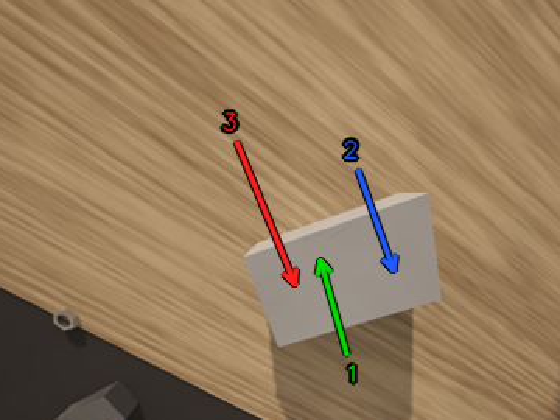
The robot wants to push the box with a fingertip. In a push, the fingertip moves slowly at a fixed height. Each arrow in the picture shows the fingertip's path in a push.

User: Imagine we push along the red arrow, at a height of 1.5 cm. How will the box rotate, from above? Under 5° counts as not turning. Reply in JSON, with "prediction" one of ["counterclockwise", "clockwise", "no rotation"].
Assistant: {"prediction": "counterclockwise"}
